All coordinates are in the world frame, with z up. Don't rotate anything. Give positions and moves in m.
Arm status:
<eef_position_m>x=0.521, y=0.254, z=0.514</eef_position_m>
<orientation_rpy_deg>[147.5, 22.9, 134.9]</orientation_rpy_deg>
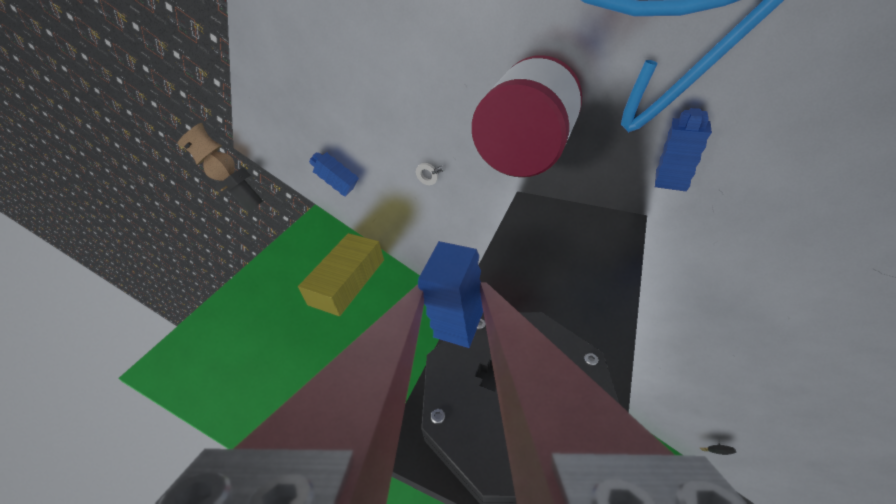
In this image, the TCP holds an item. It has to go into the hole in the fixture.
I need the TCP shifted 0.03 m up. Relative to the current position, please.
x=0.000, y=0.000, z=0.030
